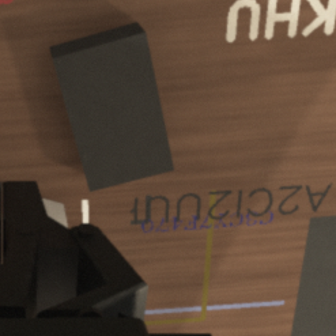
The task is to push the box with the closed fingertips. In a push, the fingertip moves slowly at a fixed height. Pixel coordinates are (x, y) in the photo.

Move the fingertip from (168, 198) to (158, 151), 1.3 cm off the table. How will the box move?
It slides, and turns counterclockwise by about 10° (seen from above).
